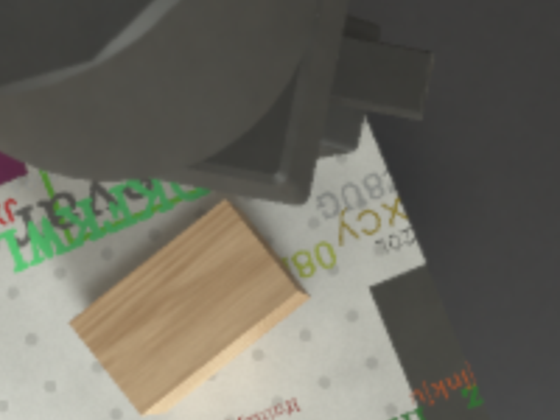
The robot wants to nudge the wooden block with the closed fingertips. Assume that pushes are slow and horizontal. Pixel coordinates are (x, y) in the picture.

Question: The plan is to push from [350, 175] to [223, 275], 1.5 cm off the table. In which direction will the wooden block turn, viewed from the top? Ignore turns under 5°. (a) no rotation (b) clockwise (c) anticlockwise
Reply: a
